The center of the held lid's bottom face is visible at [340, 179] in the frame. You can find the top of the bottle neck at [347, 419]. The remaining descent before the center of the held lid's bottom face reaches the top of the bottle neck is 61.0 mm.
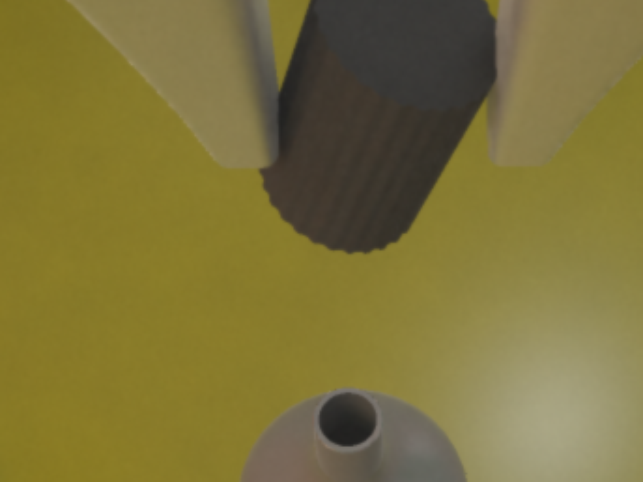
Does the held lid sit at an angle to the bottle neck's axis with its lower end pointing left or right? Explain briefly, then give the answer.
Lower end at [340, 179]
20 mm back along its center line: [402, 42]
If it were straight, that would be at [333, 38]
The difference has a component of 69.5 px right
At about 10.66 px/mm, that's 69.5 / 10.66 = 6.5 mm
Its upper end leans asin(6.5 / 20) = 19° that way, so its lower end points left
=> left
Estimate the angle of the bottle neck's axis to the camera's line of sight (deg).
26
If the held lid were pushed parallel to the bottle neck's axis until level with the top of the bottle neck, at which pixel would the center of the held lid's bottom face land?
[353, 419]
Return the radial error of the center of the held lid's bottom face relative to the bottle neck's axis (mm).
0.9
